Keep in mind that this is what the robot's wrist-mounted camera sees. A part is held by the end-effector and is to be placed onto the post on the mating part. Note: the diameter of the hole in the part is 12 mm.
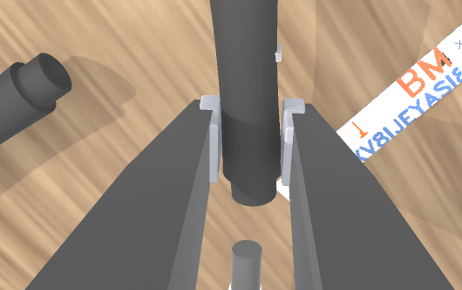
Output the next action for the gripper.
Tilt the part's tail end 5° to the right and 3° further from the camera, pivoting on its leading end. Shift the part 1.7 mm to the left and 3.6 mm further from the camera. Then slide it straight on.
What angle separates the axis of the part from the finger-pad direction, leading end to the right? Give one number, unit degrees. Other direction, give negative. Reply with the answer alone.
5
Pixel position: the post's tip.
(247, 249)
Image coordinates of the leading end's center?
(254, 193)
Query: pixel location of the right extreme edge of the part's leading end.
(276, 193)
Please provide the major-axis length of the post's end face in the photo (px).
30
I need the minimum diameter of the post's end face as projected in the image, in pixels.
19
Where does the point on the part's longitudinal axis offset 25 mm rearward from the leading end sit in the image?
(250, 129)
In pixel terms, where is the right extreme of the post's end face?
(262, 249)
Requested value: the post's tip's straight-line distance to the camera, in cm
20.9 cm
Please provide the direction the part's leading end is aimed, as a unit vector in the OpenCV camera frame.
[0.05, 0.88, 0.47]
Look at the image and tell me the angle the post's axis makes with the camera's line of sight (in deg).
52
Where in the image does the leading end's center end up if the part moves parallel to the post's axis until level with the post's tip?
(251, 255)
